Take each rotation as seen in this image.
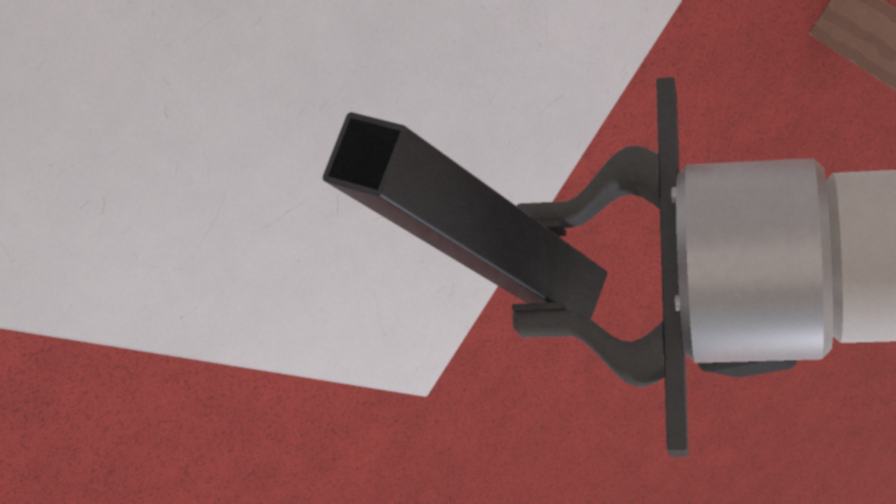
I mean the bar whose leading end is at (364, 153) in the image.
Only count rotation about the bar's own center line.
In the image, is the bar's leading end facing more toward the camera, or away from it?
Toward

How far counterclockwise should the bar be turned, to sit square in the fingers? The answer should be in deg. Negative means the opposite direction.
21
